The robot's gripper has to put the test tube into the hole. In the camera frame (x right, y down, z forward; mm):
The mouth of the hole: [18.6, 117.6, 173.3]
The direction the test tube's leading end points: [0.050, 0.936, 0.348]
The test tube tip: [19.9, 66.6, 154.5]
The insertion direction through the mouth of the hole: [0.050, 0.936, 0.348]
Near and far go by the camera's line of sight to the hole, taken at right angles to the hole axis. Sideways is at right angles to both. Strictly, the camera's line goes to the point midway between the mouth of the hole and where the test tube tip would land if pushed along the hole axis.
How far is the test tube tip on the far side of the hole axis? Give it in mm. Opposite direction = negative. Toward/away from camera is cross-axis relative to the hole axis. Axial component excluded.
1
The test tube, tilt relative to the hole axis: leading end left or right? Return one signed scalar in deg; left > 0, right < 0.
0
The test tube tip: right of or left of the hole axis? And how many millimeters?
4 mm right
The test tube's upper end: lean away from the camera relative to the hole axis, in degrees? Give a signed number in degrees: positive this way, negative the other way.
0
